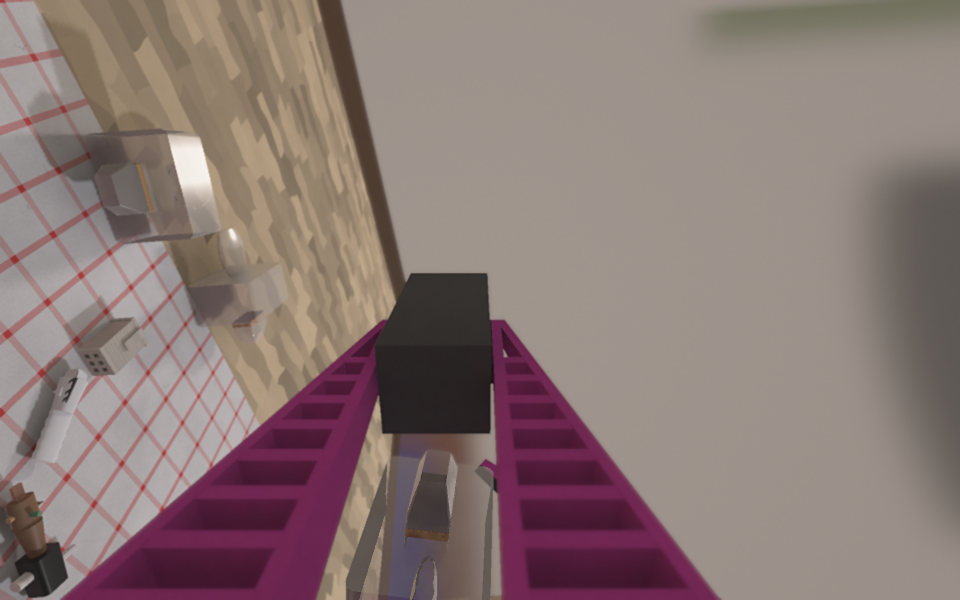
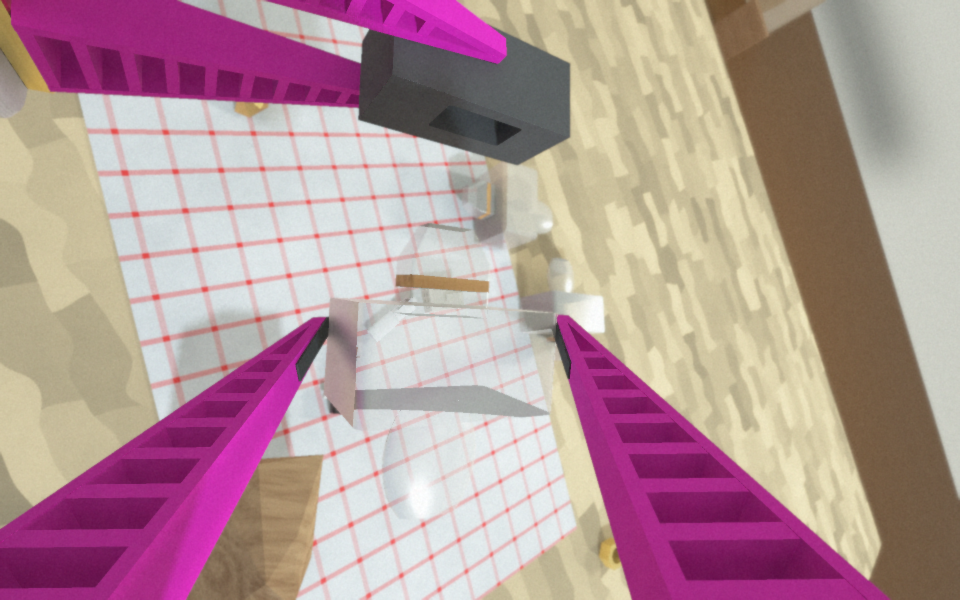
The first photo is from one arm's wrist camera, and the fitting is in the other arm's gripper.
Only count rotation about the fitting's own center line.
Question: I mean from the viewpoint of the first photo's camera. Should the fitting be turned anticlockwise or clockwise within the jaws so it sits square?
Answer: clockwise

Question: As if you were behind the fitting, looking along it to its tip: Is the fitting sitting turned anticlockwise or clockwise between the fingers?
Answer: clockwise

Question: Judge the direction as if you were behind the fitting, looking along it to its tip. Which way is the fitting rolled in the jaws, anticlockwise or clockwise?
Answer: clockwise
